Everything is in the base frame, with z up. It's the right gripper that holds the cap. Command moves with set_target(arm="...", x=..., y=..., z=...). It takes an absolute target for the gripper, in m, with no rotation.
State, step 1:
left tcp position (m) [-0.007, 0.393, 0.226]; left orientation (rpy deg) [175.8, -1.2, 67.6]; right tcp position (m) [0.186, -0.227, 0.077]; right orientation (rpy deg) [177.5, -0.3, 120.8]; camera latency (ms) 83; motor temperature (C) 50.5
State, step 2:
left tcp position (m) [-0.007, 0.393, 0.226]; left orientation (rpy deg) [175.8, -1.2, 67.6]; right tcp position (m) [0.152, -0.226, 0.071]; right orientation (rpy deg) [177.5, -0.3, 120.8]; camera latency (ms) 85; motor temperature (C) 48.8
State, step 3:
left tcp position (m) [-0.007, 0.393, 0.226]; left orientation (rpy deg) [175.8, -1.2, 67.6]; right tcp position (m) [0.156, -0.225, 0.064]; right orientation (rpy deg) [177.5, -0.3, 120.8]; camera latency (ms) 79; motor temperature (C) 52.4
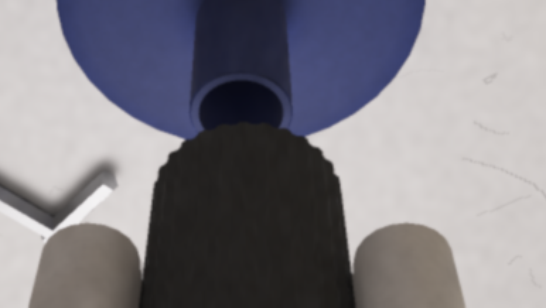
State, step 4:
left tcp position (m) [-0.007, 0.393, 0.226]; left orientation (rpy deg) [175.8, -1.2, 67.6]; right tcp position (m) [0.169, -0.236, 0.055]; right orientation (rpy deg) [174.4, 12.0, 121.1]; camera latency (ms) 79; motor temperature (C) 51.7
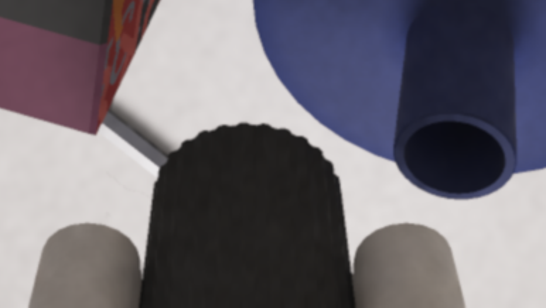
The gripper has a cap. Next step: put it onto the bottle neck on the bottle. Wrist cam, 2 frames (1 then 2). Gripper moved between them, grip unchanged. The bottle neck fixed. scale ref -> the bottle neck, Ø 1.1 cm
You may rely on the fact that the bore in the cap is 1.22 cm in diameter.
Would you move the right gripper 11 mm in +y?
set_target(arm="right", x=0.169, y=-0.225, z=0.055)
